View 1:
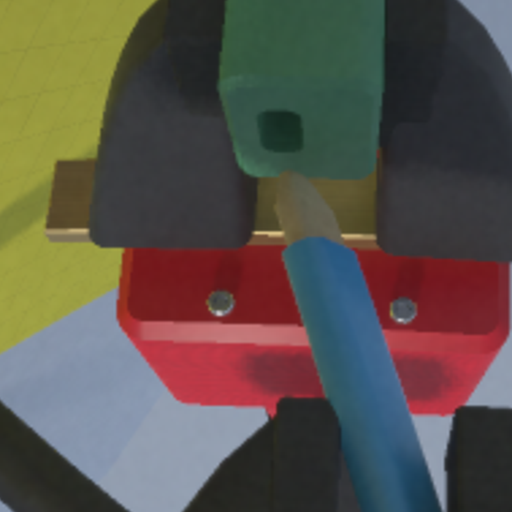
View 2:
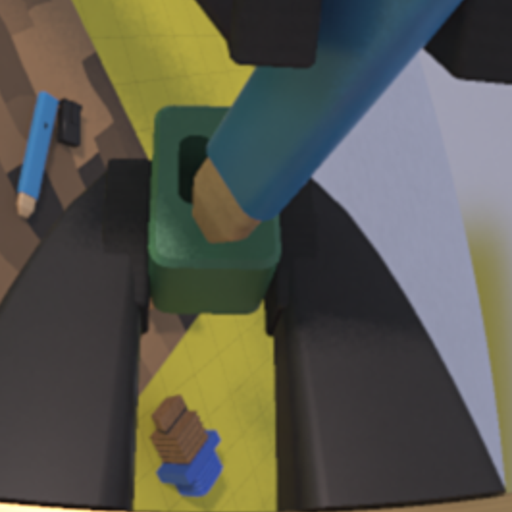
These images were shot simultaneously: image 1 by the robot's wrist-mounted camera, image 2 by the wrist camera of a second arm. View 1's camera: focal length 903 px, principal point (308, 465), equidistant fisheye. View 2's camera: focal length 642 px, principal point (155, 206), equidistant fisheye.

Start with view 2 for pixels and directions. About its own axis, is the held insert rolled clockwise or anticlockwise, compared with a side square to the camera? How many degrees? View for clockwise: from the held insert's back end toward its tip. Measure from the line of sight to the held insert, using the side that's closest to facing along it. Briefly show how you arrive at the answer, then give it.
Across its tip, its midline runs from (196, 210) to (215, 242)
Square to the camera, that would run from (190, 214) to (221, 238)
So it's rolled about 28° clockwise
Answer: 28° clockwise
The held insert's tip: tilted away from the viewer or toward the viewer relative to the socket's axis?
Toward
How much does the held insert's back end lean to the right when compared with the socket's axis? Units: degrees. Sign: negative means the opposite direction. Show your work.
Tip at (205, 226)
30 mm back along its center line: (309, 87)
If it were straight, that would be at (222, 93)
The difference has a component of 88.6 px to the right
At about 9.09 px/mm, that's 88.6 / 9.09 = 9.7 mm
Its back end leans asin(9.7 / 30) = 19° that way, so its tip points to the left
Answer: +19
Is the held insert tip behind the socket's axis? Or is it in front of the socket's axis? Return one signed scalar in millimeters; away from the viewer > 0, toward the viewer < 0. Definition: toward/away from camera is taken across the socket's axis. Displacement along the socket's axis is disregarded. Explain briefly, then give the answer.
View 2: tip at (205, 226), socket at (196, 168)
View 1: tip at (293, 177), socket at (280, 132)
Let g be the gap along the axis, d the offset away from view 2's camera, and s the offset to the right in view 2
s ≈ 2.3 mm
In view 2 it looks -8.2 mm out along the axis: 0.55 g + 0.84 d - 0.02 s = -8.2
In view 1 it looks 6.3 mm out along the axis: 0.9 g - 0.43 d = 6.3
Solving: g = 1.8 mm, d = -10.9 mm
Answer: -10.9
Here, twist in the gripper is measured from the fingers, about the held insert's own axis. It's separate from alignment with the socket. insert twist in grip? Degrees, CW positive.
-31°
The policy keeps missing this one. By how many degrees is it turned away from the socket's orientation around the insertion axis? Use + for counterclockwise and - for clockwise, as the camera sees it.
30°
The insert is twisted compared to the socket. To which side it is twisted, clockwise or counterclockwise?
Counterclockwise
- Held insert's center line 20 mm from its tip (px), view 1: (335, 303)
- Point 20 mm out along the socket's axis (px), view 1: (271, 278)
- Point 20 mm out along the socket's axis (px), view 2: (203, 85)
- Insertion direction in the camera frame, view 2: [0.01, 0.50, 0.87]
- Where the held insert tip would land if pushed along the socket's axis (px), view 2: (205, 232)
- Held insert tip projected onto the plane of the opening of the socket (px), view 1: (294, 166)
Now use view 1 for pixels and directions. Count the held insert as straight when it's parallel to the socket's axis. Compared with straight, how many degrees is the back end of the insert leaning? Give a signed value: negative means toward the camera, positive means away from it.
-8°
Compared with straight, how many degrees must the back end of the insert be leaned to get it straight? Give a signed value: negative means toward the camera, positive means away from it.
+8°
